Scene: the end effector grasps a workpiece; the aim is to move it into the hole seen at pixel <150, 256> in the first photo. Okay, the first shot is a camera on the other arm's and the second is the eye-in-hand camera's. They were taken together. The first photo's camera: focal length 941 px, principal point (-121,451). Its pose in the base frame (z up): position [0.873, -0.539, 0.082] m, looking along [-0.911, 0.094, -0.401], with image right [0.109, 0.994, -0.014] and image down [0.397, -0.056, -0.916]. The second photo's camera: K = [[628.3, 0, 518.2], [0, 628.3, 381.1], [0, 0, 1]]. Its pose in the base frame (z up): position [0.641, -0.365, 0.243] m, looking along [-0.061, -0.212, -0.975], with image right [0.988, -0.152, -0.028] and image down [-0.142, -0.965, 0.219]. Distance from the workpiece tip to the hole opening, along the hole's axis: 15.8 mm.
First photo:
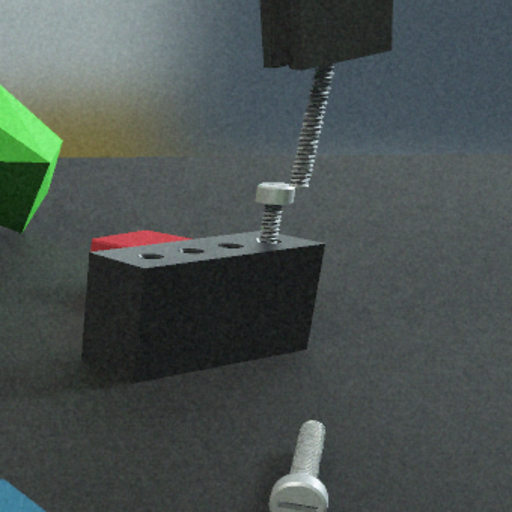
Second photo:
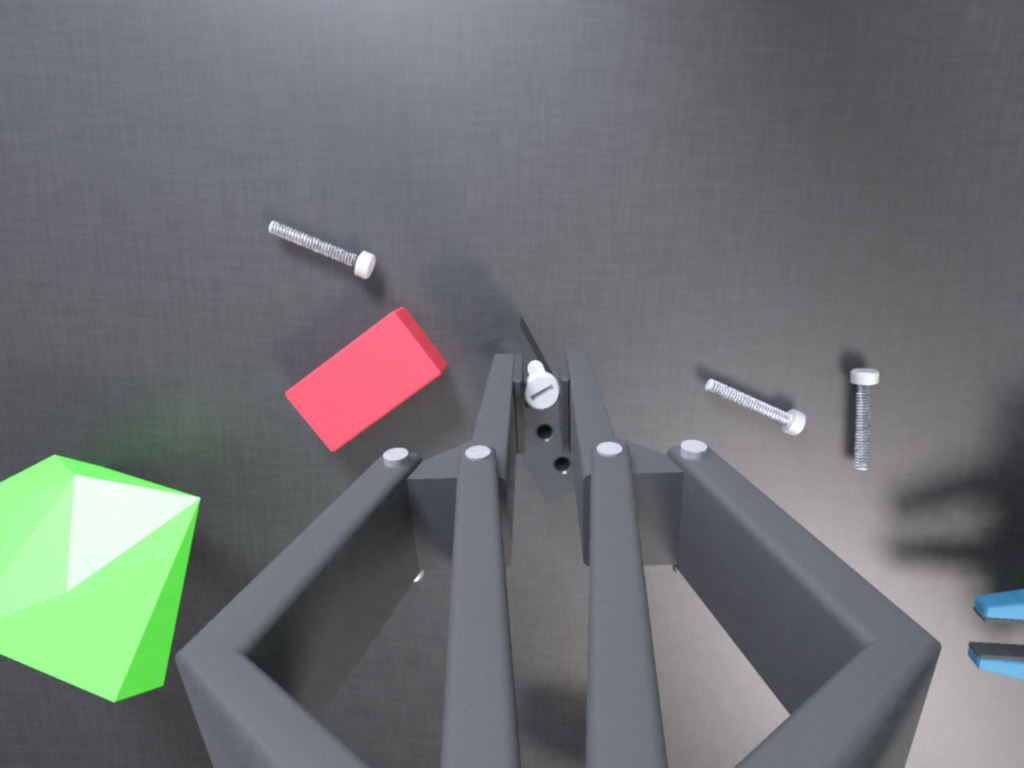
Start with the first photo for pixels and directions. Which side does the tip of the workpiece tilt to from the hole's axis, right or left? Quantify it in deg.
Left, 3°
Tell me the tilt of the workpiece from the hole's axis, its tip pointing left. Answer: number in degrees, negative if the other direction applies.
3
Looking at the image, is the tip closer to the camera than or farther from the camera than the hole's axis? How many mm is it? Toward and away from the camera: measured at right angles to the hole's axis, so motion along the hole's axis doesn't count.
Farther, 21 mm
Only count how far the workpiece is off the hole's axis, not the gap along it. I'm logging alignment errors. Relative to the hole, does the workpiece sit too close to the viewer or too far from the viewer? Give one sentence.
It sits too far from the viewer.
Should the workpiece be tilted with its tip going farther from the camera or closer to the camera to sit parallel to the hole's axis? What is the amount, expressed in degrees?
Closer, 2°
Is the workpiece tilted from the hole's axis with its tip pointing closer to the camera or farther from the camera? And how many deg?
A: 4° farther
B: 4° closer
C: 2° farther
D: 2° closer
C
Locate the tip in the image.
(298,186)
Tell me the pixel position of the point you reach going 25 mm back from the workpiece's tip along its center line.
(320,83)
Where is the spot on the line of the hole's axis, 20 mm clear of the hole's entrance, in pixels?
(158,176)
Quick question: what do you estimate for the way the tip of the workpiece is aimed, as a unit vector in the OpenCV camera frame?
[-0.02, 0.90, 0.44]
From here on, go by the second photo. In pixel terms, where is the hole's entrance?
(562,465)
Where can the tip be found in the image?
(535,368)
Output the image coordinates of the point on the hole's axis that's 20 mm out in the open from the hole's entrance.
(564,486)
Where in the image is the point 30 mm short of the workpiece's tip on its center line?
(540,385)
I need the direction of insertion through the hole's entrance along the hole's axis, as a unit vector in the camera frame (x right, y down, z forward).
[0.03, -0.22, 0.98]
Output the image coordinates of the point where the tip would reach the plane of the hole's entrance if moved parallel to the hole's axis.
(535,358)
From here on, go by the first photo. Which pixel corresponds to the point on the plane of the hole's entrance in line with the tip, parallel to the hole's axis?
(288,247)
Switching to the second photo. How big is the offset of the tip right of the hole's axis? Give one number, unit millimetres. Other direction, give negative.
-7
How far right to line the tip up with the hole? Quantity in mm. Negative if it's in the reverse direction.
7
